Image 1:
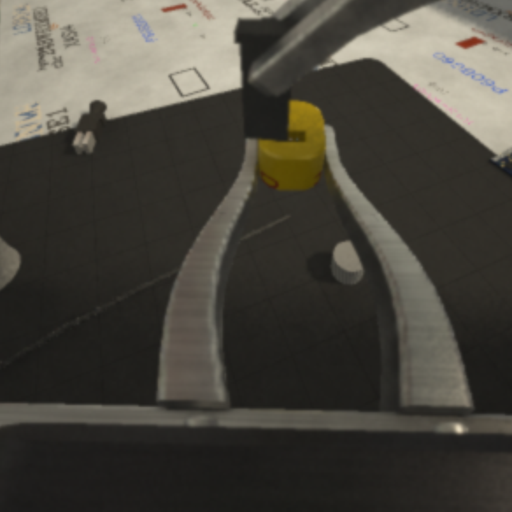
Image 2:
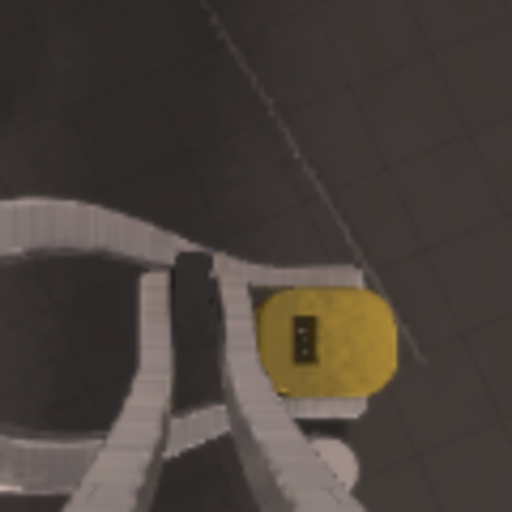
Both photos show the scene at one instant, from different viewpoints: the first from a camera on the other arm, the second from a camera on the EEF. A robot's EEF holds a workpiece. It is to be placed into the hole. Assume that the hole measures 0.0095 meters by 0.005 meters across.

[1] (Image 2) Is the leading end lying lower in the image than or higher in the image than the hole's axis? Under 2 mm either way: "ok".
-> Higher

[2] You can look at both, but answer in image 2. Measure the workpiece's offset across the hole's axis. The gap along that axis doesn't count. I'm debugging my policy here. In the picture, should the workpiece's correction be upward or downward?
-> Downward
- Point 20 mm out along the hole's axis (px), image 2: (327, 341)

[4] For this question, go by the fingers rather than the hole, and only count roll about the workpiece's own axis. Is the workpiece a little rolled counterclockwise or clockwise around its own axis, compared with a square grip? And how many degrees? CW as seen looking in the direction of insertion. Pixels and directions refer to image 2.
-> Clockwise, 5 degrees
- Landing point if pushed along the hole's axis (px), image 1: (266, 204)
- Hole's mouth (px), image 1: (291, 136)
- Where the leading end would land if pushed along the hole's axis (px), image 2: (175, 302)
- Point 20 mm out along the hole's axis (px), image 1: (294, 85)
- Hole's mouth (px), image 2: (305, 340)
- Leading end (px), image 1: (267, 133)
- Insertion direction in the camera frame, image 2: [0.05, 0.08, 1.00]

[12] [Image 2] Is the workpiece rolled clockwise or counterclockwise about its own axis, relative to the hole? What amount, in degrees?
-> Clockwise, 5 degrees
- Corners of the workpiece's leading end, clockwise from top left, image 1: (247, 124), (288, 127), (287, 142), (244, 139)
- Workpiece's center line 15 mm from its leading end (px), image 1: (267, 76)
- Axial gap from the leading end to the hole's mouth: 27 mm
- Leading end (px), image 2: (182, 297)
